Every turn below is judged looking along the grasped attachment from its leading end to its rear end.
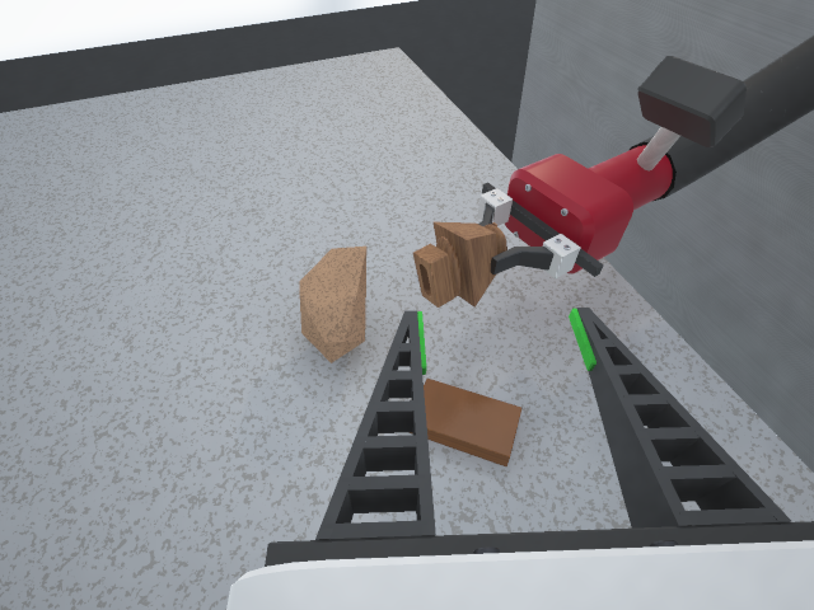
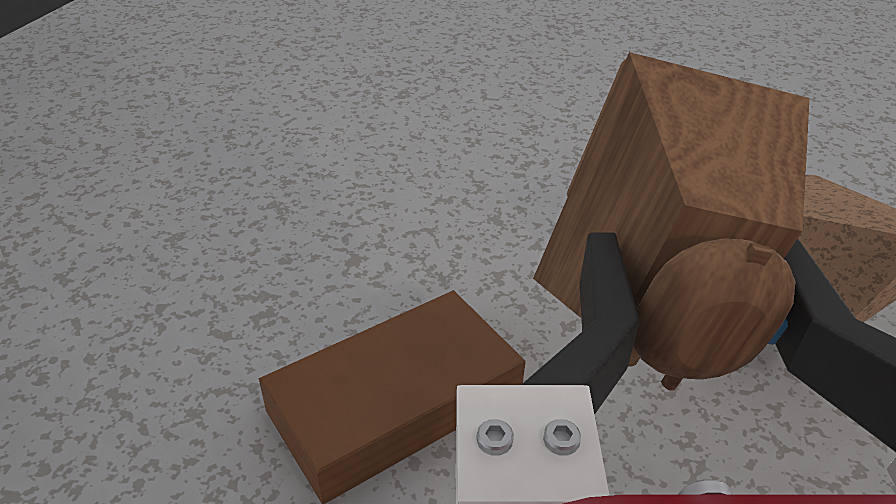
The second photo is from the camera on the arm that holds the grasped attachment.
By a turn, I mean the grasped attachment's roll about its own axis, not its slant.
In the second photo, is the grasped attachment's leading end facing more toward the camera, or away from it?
away
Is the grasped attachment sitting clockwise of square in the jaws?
no
